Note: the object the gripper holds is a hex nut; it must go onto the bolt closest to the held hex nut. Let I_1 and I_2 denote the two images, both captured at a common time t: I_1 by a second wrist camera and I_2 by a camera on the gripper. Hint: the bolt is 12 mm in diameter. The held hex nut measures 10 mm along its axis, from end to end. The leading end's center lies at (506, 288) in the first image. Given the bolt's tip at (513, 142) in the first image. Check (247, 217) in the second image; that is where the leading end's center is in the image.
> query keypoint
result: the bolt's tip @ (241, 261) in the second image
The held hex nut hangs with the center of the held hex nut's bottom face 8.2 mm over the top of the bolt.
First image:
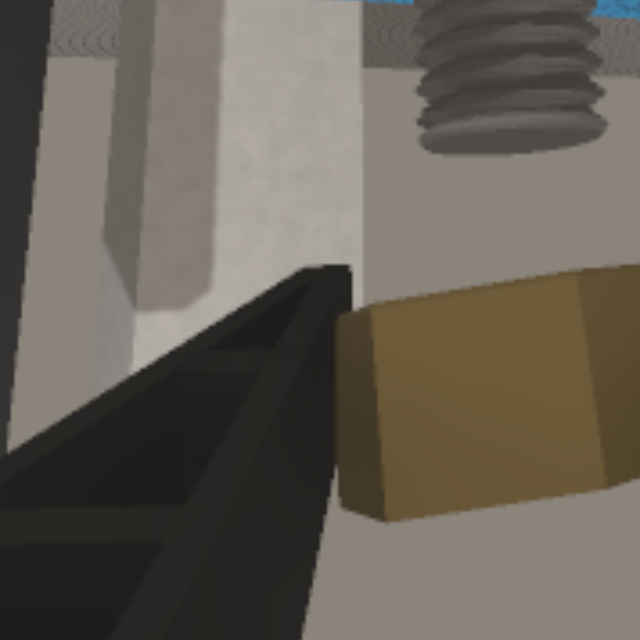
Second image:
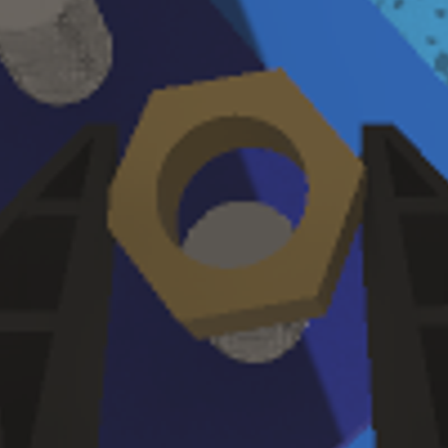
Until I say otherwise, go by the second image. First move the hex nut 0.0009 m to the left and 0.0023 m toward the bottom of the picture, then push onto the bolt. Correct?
Not yet. Swing the hex nut's back end 4° to the right, pivoting on its leading end. Then make that move, and push it straight on.
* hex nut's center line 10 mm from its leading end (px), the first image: (528, 474)
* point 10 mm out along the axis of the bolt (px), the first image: (523, 318)
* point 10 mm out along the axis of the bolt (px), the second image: (234, 239)
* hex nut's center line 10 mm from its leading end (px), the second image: (232, 190)
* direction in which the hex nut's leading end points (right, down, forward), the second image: [0.06, 0.44, 0.90]
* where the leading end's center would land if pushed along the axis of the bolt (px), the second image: (252, 237)
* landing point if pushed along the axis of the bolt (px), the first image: (499, 148)
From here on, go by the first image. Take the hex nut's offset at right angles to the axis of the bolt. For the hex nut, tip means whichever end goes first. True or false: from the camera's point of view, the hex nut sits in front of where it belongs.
False
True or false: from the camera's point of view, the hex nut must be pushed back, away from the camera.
False
